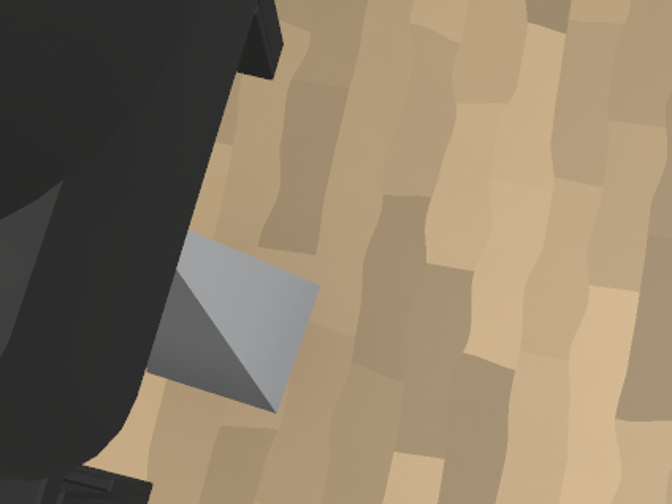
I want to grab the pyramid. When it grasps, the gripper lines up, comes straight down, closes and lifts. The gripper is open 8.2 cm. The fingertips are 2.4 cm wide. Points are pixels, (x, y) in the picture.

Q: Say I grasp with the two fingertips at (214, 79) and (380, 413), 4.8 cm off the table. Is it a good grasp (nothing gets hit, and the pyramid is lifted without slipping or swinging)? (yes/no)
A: no
